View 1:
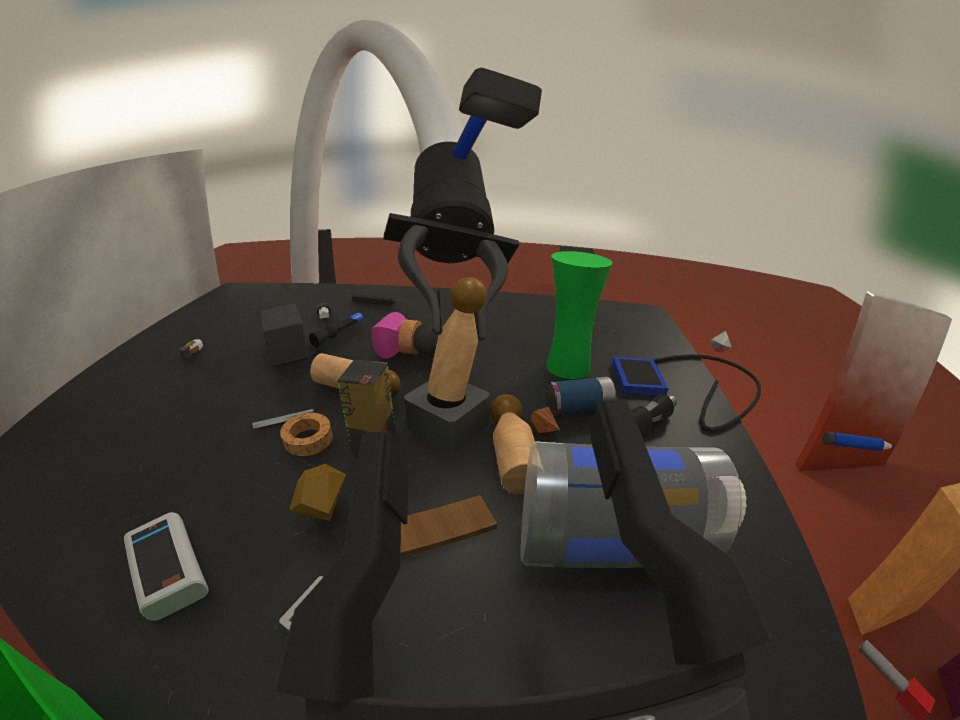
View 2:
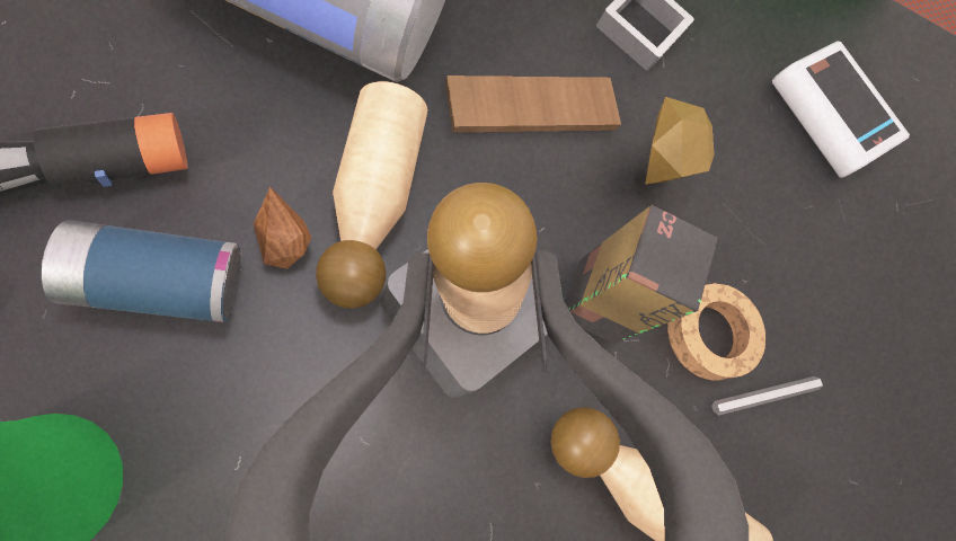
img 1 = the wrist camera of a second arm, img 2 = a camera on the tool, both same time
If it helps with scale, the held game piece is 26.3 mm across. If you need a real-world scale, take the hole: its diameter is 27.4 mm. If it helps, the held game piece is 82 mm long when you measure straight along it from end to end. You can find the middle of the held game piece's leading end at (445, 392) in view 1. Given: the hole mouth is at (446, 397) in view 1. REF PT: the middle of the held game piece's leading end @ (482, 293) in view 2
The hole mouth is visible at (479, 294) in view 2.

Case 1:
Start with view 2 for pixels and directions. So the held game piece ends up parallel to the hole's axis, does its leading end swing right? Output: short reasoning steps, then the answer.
Leading end at (482, 293)
50 mm back along its center line: (482, 259)
If it were straight, that would be at (531, 244)
The difference has a component of 47.2 px left
At about 3.85 px/mm, that's 47.2 / 3.85 = 12.3 mm
Its tail end leans asin(12.3 / 50) = 14° that way, so its leading end points right
Final answer: No
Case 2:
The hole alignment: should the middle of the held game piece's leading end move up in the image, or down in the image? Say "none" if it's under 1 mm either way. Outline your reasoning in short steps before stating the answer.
Leading end at (482, 293), hole at (479, 294)
Gap along the axis ≈ 3.4 mm
Pushed straight in, it lands at (480, 296)
Its miss has a component of 1.1 px down in the image
Scale that way ≈ 2.89 px/mm
Offset = 1.1 / 2.89 = 0.4 mm
Final answer: none
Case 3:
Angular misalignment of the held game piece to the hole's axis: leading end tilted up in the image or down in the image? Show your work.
Leading end at (482, 293)
50 mm back along its center line: (482, 259)
If it were straight, that would be at (531, 244)
The difference has a component of 16.6 px down in the image
At about 3.78 px/mm, that's 16.6 / 3.78 = 4.4 mm
Its tail end leans asin(4.4 / 50) = 5° that way, so its leading end points up in the image
Final answer: Up
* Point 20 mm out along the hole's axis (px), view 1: (445, 372)
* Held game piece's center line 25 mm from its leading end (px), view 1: (453, 359)
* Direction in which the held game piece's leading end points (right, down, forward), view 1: [-0.23, 0.92, 0.32]
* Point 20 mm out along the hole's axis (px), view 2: (495, 278)
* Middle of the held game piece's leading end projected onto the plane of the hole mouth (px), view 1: (445, 396)
